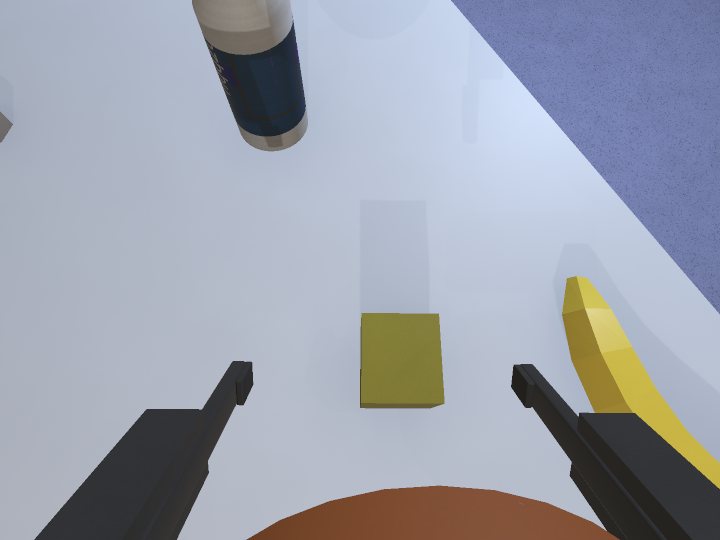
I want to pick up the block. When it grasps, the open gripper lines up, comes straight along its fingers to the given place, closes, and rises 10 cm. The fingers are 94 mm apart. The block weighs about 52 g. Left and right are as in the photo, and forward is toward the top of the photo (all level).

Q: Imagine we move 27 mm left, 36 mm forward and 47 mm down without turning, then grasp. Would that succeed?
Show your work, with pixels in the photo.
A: Open fingertips: [226, 311] and [416, 313]
Their height above the table: 29 mm
Way in: a finger hits the block at [427, 333].
Answer: No.

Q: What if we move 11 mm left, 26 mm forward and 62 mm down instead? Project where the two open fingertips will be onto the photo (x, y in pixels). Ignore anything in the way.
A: [263, 337] and [443, 339]

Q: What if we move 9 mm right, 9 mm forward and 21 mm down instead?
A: [287, 357] and [512, 359]

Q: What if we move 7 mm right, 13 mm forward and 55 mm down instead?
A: [294, 361] and [485, 363]

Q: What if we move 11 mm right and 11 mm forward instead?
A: [285, 342] and [537, 344]

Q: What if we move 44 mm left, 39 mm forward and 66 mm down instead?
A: [205, 315] and [379, 317]

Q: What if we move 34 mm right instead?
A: [345, 373] and [603, 375]

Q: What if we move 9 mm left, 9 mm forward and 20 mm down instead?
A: [244, 356] and [470, 359]

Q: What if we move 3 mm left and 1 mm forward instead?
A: [246, 369] and [504, 371]
